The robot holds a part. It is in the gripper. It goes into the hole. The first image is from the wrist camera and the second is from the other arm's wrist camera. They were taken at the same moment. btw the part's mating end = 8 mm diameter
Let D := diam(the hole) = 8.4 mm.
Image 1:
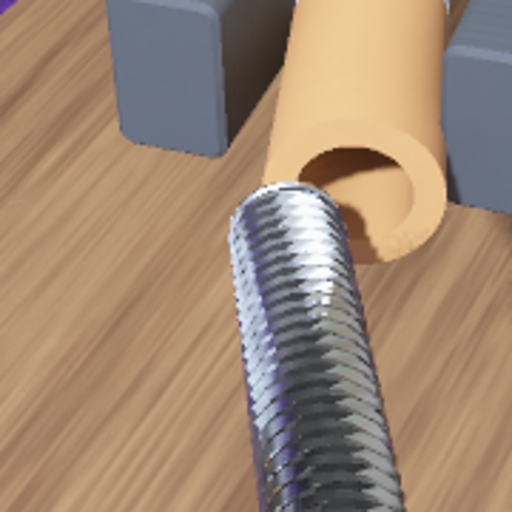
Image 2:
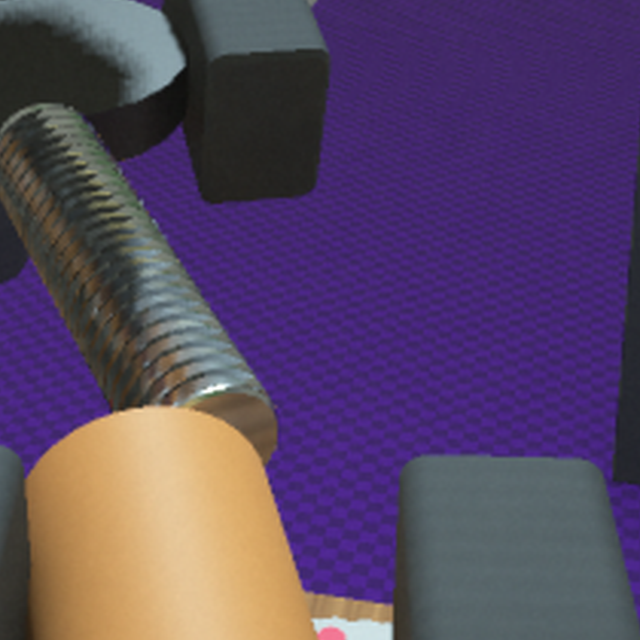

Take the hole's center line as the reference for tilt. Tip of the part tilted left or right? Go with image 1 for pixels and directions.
Left
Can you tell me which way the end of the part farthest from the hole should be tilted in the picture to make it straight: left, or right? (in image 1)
Left
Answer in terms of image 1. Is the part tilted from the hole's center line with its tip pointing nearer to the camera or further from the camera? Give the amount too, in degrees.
further, 3°
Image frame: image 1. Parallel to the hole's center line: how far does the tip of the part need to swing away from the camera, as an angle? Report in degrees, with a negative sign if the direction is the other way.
-3
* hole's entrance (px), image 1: (354, 194)
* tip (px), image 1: (285, 224)
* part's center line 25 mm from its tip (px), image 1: (331, 503)
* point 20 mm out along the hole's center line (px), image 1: (333, 402)
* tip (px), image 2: (215, 449)
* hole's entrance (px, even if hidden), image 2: (142, 511)
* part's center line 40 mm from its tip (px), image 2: (9, 97)
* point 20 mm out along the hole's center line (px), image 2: (93, 281)
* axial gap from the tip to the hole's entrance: 4 mm
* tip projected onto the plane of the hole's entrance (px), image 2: (229, 498)
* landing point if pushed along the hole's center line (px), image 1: (291, 192)
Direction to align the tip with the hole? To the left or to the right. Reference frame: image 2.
left
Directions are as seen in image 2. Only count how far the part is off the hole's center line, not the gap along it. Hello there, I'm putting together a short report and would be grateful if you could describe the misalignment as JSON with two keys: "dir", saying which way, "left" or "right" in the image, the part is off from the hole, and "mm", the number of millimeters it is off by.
{"dir": "right", "mm": 4}
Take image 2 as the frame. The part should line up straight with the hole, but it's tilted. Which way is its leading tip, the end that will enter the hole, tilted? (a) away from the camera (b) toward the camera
a
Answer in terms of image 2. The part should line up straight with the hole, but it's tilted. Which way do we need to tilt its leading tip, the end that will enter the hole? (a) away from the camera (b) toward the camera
b
